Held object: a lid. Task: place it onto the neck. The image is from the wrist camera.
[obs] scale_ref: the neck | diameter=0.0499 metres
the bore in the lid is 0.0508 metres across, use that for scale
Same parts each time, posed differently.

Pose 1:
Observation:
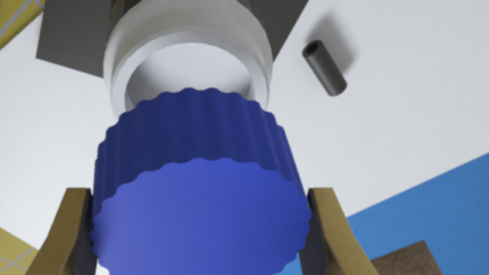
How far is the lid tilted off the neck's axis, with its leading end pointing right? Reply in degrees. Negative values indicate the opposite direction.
-2
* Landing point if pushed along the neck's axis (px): (189, 111)
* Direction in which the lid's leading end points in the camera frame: [-0.08, -0.75, 0.66]
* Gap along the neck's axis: 26.9 mm

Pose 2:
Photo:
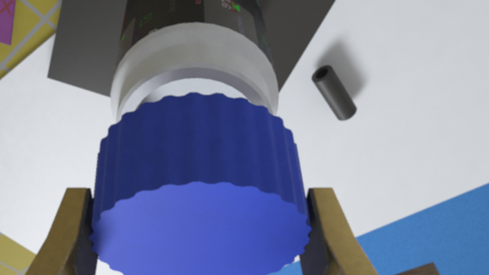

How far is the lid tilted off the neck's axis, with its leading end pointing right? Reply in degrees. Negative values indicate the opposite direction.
-1
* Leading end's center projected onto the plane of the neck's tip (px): (196, 117)
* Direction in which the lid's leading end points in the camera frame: [-0.02, -0.85, 0.53]
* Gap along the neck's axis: 21.1 mm

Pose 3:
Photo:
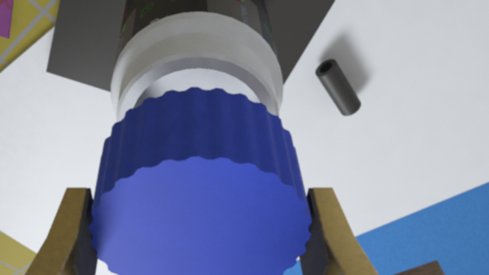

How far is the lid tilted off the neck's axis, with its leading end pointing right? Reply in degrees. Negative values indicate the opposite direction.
0
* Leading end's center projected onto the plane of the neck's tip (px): (197, 127)
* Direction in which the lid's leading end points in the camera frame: [0.00, -0.74, 0.67]
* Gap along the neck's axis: 19.0 mm

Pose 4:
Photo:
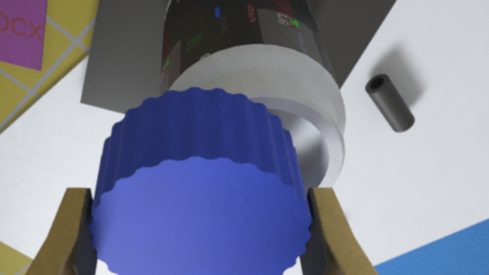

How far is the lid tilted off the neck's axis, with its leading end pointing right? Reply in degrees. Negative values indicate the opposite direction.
0
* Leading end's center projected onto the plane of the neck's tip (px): (198, 169)
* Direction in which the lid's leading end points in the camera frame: [0.00, -0.74, 0.67]
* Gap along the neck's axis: 0.2 mm

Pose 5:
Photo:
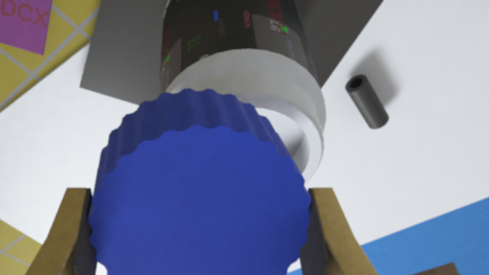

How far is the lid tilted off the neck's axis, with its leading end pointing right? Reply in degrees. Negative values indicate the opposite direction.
-6
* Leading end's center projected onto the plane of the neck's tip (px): (192, 146)
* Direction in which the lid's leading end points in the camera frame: [-0.07, -0.53, 0.85]
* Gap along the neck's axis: 14.7 mm

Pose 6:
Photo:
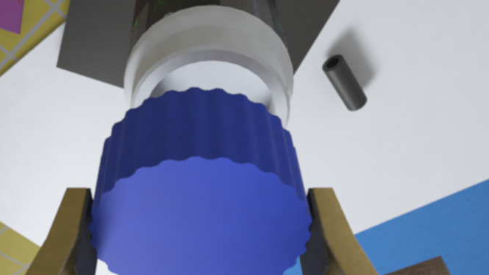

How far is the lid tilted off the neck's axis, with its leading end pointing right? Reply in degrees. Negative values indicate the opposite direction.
0
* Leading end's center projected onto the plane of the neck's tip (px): (197, 119)
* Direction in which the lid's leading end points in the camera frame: [0.00, -0.74, 0.67]
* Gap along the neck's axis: 22.9 mm

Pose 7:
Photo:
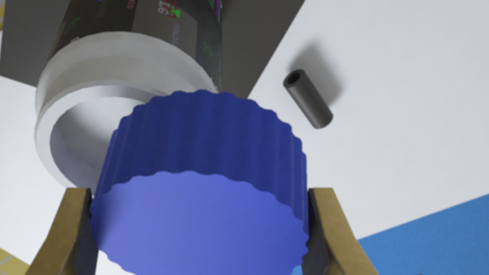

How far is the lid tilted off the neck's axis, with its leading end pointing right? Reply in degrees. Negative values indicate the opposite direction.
+4
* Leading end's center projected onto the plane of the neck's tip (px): (206, 158)
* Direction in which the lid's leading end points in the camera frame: [0.12, -0.81, 0.58]
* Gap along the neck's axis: 3.2 mm
